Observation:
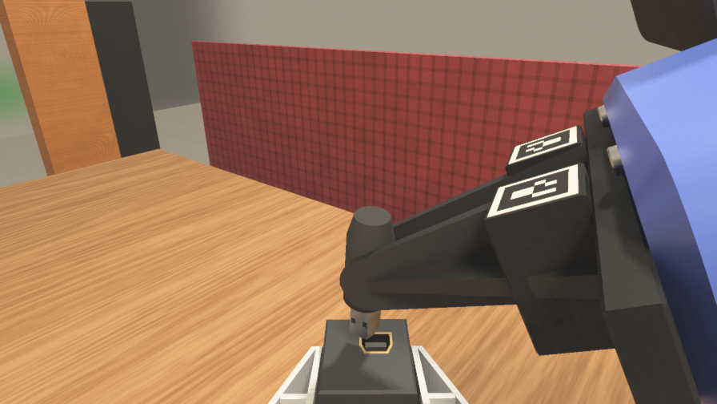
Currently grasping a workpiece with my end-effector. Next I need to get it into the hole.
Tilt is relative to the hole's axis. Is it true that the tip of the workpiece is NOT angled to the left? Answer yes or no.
no
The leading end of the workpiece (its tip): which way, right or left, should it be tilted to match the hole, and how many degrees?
Right, 4°
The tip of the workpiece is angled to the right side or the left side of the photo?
It is angled to the left side.
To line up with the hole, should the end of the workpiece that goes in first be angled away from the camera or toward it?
toward
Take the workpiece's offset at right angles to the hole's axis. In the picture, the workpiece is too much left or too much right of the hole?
Too much left
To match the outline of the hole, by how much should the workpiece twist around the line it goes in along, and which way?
Anticlockwise, 23°.
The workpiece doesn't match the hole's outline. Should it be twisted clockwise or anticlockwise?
anticlockwise
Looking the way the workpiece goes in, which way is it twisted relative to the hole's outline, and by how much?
Clockwise, 23°
